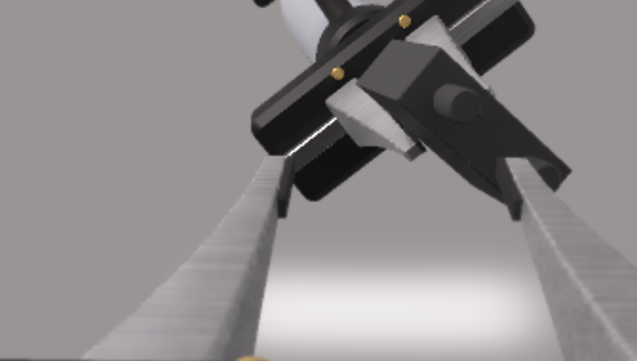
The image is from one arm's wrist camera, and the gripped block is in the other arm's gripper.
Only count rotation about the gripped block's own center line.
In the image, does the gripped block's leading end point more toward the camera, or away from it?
toward
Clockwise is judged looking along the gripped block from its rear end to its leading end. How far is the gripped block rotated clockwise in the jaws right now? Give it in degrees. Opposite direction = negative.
11.1
